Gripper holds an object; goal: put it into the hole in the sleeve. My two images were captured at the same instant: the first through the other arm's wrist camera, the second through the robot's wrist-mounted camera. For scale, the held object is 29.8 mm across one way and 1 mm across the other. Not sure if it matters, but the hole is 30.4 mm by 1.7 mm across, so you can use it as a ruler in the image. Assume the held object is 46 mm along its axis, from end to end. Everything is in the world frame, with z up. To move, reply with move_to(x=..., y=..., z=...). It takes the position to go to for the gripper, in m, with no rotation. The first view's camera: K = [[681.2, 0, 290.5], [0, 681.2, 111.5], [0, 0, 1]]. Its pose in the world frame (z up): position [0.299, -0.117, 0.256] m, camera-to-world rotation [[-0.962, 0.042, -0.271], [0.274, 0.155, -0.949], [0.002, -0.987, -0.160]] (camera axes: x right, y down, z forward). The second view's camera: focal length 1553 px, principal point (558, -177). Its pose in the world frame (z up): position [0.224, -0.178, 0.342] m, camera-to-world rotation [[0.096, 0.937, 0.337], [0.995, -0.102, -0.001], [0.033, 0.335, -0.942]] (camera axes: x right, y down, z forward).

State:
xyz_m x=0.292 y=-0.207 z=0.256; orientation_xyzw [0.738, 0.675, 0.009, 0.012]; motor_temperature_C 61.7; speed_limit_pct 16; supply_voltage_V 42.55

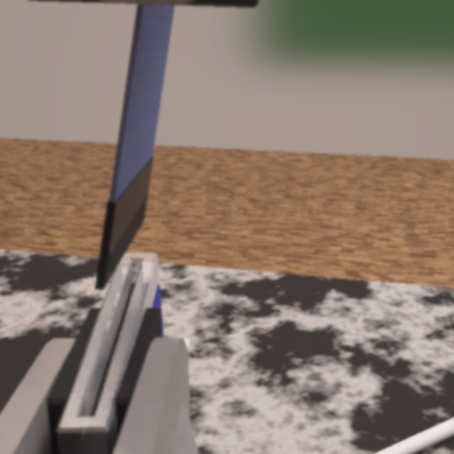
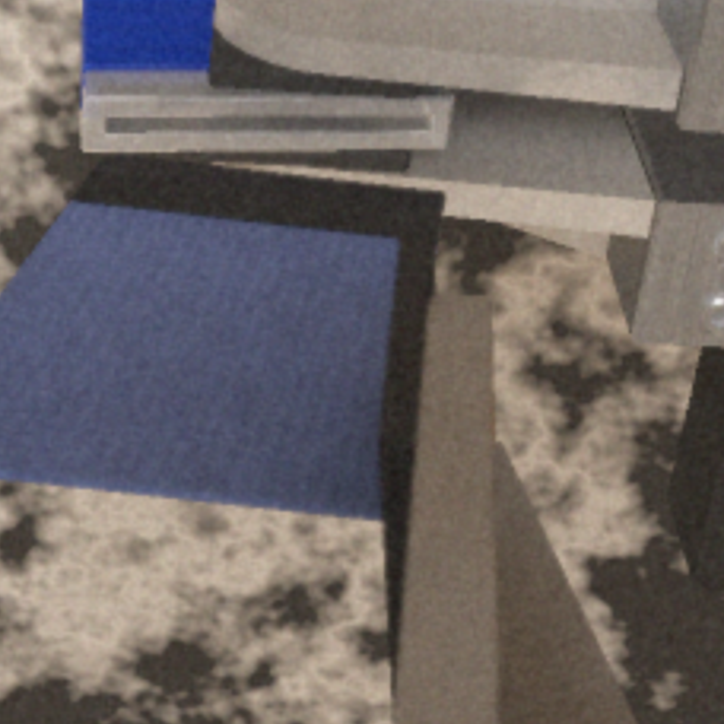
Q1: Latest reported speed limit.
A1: 16%
